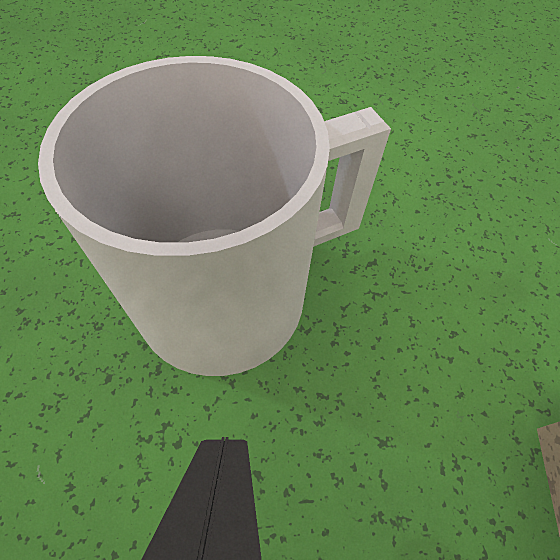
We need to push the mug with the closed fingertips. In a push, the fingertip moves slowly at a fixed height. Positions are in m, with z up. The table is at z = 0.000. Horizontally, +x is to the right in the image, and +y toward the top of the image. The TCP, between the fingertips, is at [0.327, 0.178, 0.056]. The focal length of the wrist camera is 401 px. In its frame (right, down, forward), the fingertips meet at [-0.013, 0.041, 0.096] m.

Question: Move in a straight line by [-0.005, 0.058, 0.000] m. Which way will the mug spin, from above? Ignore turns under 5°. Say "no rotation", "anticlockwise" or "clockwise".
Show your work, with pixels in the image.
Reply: The push goes from [225, 451] to [222, 250].
In the image, it goes mostly up.
The center of mass is at [226, 241]. Projected to the push's height, it's at [221, 208].
The push's line passes through the center of mass.
Pushing up, through the center of mass, slides it with almost no turn.
Answer: no rotation

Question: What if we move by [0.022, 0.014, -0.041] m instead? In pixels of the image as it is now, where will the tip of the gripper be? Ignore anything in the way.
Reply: [303, 425]

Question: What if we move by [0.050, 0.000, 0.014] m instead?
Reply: [456, 443]

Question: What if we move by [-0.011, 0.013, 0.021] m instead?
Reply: [170, 371]
